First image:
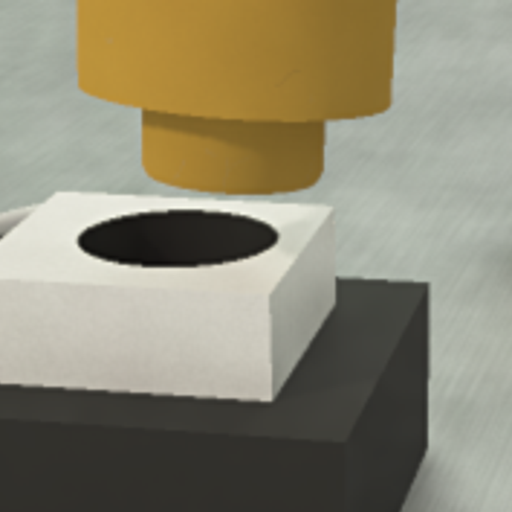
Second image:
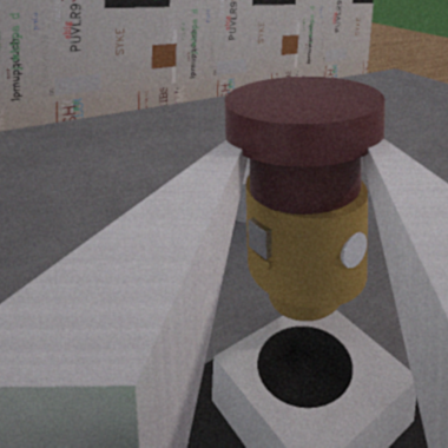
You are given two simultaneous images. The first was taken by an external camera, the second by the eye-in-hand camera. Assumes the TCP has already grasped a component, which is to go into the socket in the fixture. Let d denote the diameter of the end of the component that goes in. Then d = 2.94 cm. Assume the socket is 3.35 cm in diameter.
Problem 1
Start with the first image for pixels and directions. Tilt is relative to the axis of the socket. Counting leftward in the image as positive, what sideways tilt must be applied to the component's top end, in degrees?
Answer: 4°

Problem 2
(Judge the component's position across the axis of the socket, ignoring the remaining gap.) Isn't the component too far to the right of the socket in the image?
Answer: Yes

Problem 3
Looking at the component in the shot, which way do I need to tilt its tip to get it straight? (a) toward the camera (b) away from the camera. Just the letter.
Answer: b

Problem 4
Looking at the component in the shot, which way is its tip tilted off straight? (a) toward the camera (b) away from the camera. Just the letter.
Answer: a

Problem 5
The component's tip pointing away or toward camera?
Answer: toward

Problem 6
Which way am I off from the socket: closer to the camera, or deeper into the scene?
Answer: Closer to the camera.
